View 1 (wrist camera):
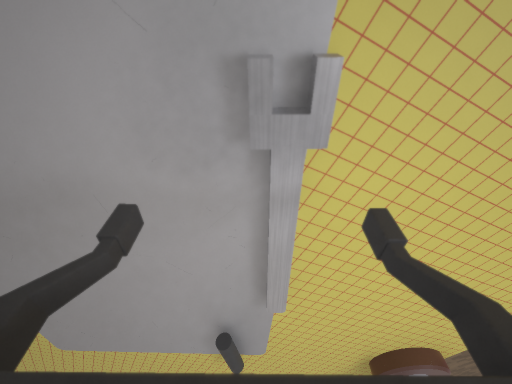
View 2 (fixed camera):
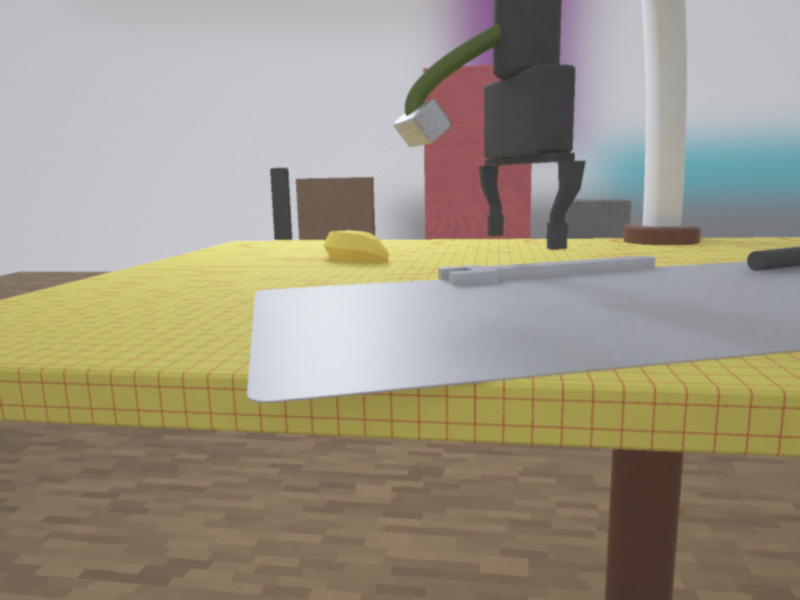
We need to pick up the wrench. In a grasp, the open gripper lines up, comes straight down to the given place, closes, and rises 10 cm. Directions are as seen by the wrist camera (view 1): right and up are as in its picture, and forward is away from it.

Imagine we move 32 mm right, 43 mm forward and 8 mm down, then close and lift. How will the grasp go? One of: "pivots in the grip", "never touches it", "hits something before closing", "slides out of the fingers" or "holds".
holds

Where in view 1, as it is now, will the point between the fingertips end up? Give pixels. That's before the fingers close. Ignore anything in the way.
[303, 221]

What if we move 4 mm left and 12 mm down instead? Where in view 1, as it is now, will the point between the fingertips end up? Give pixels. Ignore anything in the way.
[245, 242]

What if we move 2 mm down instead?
[253, 219]

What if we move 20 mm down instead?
[253, 257]
